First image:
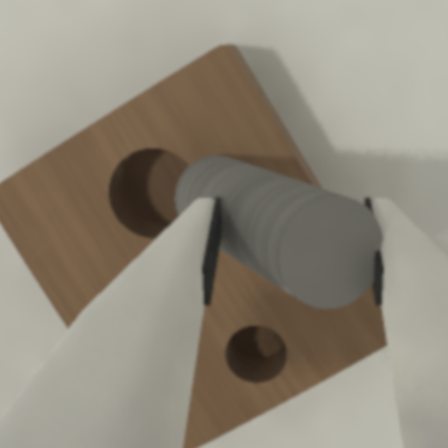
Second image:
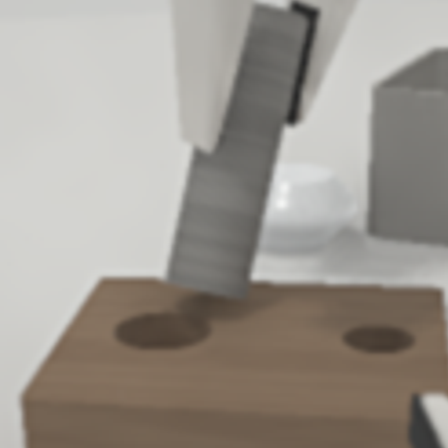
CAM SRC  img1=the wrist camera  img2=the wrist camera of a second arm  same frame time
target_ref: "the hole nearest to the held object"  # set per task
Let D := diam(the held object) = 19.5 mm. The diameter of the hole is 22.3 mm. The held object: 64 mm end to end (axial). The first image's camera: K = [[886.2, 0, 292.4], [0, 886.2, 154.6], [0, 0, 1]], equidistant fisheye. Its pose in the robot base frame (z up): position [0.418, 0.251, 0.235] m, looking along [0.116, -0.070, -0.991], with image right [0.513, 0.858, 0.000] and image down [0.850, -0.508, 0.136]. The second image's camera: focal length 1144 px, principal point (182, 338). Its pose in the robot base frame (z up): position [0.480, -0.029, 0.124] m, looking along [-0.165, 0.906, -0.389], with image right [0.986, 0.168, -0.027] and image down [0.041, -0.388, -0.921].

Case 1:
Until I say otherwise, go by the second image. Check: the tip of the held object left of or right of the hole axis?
right

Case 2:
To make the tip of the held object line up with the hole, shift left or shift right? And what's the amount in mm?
left, 9.9 mm

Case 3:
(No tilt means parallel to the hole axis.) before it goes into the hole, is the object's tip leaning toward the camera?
yes

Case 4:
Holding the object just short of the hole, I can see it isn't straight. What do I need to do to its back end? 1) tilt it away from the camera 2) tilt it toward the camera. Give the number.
2

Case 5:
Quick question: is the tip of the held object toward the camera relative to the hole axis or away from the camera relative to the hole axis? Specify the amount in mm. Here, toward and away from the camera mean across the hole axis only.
away, 11.8 mm

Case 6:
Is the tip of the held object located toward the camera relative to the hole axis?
no

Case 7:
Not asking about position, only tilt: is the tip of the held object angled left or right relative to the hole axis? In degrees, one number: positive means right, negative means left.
-13.9

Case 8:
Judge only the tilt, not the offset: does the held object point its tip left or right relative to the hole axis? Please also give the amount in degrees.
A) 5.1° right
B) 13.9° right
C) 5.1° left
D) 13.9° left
D
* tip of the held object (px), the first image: (215, 196)
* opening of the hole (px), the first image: (153, 193)
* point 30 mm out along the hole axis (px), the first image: (131, 219)
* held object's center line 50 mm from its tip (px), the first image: (299, 237)
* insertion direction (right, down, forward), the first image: [0.00, -0.14, 0.99]
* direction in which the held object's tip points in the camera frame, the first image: [-0.39, -0.10, 0.92]
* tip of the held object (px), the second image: (205, 290)
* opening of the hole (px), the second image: (162, 330)
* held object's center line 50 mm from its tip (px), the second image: (252, 75)
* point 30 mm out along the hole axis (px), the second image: (158, 200)
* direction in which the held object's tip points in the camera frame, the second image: [-0.21, 0.97, 0.08]
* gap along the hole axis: 4.9 mm
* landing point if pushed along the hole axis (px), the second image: (205, 310)
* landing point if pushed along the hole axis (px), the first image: (216, 192)
